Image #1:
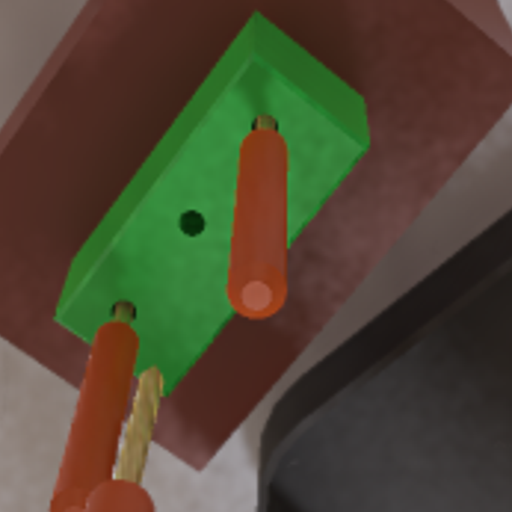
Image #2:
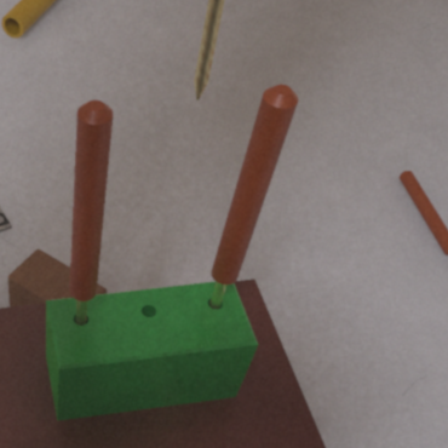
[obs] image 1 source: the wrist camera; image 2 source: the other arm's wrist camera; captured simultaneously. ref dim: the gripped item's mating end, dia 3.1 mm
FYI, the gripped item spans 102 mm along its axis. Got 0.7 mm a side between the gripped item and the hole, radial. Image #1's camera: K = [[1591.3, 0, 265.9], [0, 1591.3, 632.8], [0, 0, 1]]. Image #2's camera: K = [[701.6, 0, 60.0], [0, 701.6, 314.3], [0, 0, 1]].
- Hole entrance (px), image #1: (192, 223)
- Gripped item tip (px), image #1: (155, 366)
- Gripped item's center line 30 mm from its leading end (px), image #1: (130, 468)
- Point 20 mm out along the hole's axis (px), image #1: (185, 264)
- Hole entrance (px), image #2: (148, 311)
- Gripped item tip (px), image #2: (197, 100)
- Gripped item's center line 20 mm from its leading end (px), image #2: (214, 12)
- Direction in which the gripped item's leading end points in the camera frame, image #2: [-0.01, 0.62, 0.78]
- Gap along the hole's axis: 71.2 mm
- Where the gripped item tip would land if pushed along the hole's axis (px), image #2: (156, 300)
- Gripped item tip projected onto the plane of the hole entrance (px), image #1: (185, 195)
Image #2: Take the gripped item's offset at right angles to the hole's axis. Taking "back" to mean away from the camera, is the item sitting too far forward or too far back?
too far back
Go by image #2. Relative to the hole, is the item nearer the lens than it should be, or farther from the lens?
Farther
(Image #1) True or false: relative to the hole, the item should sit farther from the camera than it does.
True
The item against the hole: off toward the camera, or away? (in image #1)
toward the camera
